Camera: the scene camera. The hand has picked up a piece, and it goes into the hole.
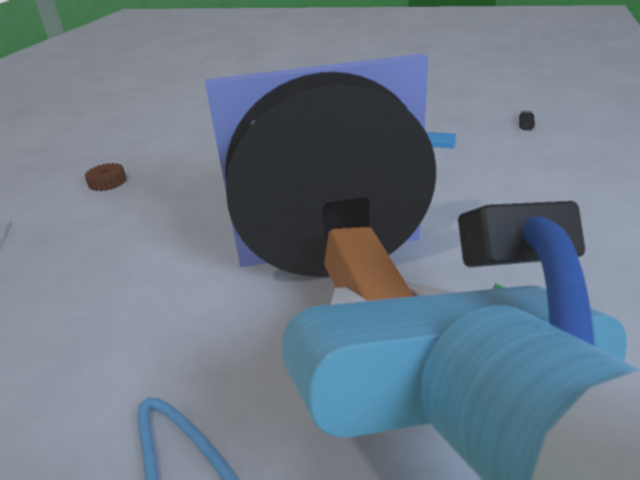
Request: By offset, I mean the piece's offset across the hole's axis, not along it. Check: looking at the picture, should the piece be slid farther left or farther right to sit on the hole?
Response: Farther right
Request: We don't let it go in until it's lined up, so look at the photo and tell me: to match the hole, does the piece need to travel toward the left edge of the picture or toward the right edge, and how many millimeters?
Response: Toward the right edge, 6 mm
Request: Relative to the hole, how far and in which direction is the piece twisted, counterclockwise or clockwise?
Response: It's twisted 10° clockwise.
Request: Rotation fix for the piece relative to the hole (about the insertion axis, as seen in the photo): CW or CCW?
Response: CCW
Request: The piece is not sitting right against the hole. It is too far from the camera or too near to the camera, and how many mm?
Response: Too far from the camera, by 5 mm.
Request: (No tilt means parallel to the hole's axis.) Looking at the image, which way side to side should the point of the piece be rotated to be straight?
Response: Right
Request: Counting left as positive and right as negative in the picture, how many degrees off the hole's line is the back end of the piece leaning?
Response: -5°
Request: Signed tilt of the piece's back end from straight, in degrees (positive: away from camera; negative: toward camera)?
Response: +3°
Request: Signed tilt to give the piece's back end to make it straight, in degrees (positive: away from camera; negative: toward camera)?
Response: -3°
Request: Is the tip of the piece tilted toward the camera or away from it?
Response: toward
